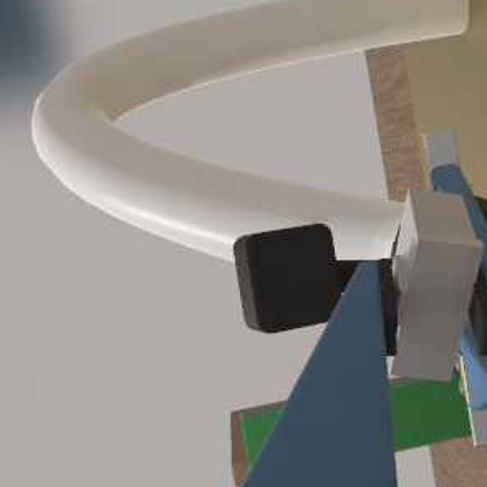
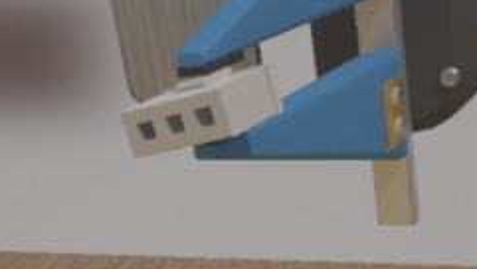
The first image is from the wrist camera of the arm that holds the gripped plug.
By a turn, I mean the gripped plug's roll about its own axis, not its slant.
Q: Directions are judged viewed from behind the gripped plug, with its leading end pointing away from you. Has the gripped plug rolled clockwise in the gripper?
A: yes

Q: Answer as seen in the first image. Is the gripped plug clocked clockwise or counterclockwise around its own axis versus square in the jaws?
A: clockwise

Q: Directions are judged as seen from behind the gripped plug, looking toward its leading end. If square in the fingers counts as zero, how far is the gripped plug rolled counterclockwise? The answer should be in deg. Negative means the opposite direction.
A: -8.1

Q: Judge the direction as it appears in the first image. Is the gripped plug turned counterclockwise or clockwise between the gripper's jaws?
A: clockwise
